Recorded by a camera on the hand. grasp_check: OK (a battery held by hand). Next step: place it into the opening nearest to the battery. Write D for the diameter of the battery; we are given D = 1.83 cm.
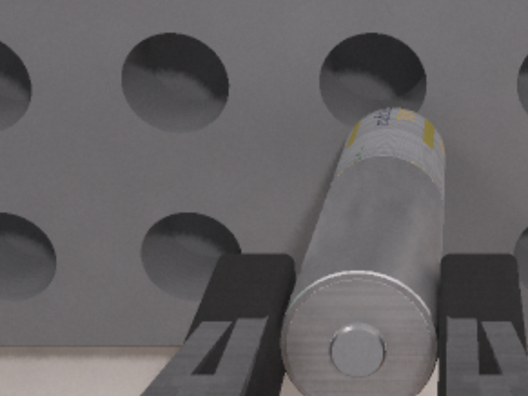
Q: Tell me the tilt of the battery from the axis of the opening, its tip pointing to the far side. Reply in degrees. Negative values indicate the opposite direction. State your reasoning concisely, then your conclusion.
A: If it were straight, the battery would be seen about 26° from end-on
It's seen about 20° from end-on
Its tail end leans 26 - 20 = 6° to the near side, so its tip points to the far side
=> 6
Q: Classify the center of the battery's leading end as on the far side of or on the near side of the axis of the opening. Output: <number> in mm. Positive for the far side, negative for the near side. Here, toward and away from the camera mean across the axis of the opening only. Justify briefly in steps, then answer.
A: Tip at (394, 156), opening at (373, 83)
Gap along the axis ≈ 7.0 mm
Pushed straight in, it lands at (396, 139)
Its miss has a component of 51.2 px to the far side
Scale that way ≈ 4.97 px/mm
Offset = 51.2 / 4.97 = 10.3 mm
=> 10.3
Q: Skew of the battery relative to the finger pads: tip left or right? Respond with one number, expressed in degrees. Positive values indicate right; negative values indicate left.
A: 0
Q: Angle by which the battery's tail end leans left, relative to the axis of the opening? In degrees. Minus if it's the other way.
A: 1
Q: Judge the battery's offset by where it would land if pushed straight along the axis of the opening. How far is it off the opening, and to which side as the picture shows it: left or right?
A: 6.1 mm to the right
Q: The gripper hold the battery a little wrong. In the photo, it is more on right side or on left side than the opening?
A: Right side
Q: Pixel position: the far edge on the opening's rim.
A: (365, 132)
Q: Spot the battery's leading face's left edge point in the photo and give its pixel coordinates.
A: (344, 147)
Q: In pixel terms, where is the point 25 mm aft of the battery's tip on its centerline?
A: (384, 210)
